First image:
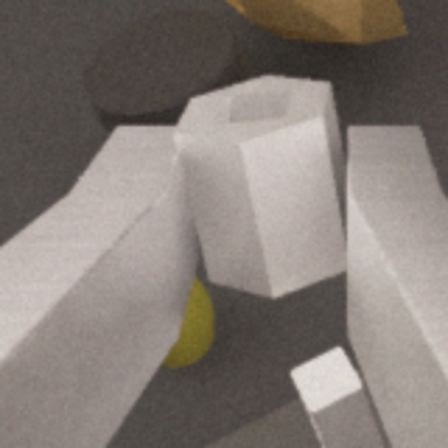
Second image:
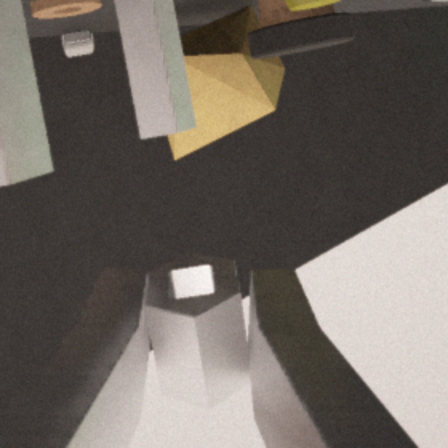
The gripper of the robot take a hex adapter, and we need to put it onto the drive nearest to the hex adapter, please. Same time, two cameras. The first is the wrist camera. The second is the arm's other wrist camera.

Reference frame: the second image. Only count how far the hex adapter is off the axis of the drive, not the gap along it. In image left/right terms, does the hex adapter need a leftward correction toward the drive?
No
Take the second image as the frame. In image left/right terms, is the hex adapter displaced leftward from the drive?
Yes
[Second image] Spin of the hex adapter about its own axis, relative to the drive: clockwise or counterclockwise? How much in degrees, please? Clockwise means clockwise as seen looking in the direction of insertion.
26° clockwise
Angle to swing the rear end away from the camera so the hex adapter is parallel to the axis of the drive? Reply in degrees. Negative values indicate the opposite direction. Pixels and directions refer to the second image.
-18
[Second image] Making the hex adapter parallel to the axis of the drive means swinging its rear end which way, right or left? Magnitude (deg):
1° right
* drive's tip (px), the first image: (326, 379)
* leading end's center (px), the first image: (284, 255)
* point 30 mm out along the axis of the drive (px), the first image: (280, 264)
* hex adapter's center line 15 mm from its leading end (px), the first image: (266, 163)
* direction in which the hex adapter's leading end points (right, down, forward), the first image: [0.15, 0.90, 0.41]
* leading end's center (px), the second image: (191, 281)
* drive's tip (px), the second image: (169, 132)
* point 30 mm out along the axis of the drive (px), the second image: (195, 269)
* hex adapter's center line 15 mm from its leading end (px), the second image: (200, 337)
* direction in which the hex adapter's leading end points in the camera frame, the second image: [-0.13, -0.94, -0.32]
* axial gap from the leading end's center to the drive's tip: 32 mm
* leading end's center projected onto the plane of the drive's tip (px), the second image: (163, 134)
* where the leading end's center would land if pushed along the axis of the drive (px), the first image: (333, 380)
